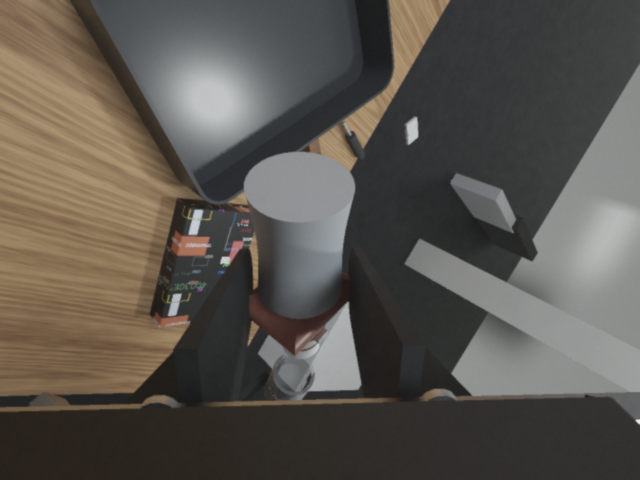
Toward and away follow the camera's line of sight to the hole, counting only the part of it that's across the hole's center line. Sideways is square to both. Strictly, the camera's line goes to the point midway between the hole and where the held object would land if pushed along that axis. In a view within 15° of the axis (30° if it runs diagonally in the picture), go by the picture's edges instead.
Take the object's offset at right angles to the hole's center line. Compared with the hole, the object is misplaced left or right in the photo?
Left
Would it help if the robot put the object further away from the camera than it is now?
No
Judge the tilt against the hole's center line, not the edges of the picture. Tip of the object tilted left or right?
Right
